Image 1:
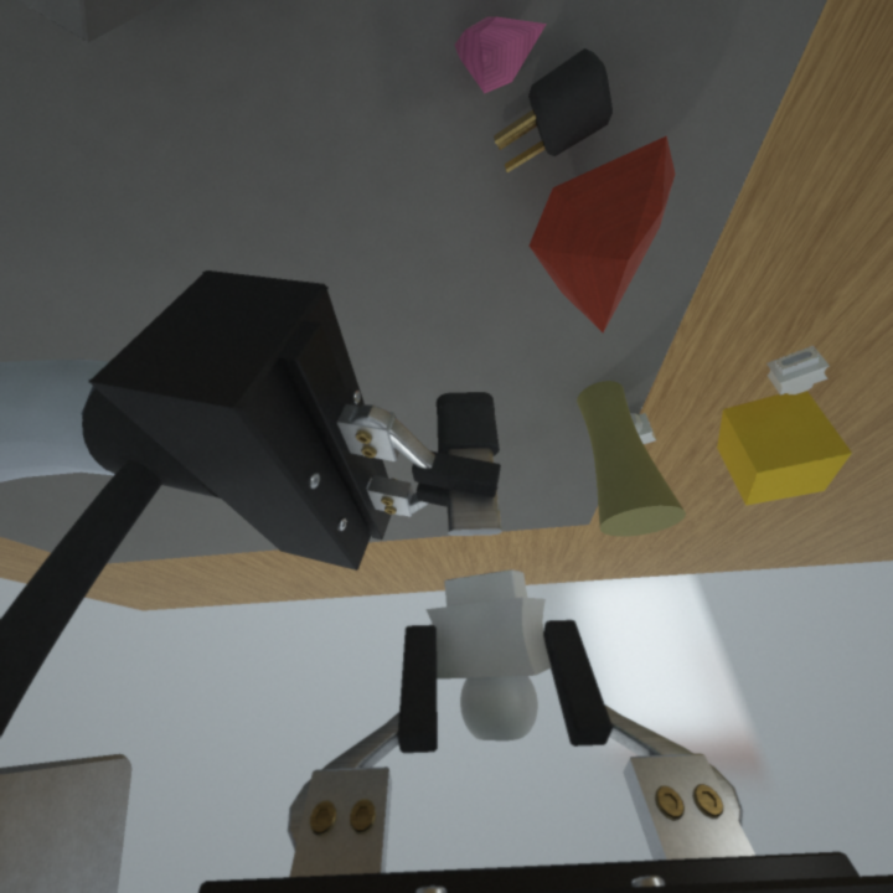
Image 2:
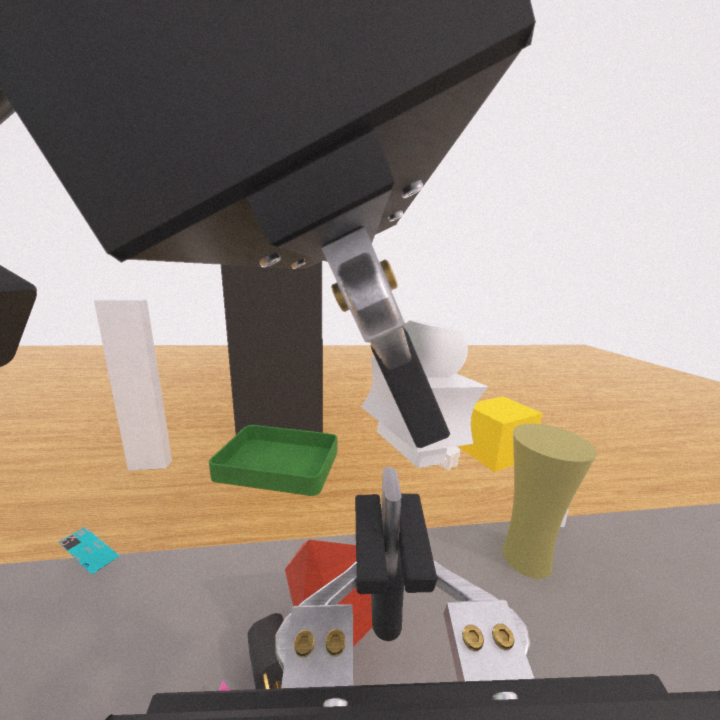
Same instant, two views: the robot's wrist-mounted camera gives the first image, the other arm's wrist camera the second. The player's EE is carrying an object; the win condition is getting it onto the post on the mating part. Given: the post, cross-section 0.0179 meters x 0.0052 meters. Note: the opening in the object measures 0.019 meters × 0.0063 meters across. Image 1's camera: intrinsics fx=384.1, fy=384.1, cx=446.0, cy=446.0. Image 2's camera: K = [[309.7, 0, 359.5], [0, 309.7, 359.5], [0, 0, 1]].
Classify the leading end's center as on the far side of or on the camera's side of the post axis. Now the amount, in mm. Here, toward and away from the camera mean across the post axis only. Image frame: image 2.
3 mm to the far side
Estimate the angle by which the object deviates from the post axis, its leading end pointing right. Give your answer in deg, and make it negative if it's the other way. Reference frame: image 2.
-8
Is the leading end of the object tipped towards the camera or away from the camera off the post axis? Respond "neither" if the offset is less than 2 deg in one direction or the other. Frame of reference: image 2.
towards
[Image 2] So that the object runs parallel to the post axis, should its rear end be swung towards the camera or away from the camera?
towards
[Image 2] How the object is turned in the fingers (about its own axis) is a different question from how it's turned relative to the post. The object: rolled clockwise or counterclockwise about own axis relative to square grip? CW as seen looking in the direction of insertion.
counterclockwise
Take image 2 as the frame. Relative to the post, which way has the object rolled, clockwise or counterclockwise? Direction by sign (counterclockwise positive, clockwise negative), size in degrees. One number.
29
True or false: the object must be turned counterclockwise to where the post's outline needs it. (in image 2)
False
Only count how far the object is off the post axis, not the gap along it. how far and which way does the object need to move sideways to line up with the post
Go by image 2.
5 mm left
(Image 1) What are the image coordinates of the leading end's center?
(483, 576)
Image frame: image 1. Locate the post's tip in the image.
(475, 532)
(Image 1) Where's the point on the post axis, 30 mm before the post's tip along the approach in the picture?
(482, 631)
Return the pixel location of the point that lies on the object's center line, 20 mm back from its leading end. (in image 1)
(492, 645)
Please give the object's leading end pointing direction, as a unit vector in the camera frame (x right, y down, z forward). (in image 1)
[-0.09, -0.90, 0.43]
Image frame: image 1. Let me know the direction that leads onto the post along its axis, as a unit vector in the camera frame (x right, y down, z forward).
[-0.03, -0.83, 0.56]
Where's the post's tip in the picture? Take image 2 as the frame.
(391, 482)
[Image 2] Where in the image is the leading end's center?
(408, 446)
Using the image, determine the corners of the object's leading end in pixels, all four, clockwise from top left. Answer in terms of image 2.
(376, 431), (400, 429), (444, 463), (417, 468)
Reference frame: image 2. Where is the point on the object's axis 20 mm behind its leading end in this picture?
(420, 391)
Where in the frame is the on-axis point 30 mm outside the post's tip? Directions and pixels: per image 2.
(395, 402)
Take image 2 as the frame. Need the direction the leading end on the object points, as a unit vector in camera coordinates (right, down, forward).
[-0.16, 0.96, 0.22]
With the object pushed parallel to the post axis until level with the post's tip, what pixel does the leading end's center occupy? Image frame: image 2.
(406, 479)
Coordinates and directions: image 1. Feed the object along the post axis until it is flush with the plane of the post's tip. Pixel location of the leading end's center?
(480, 538)
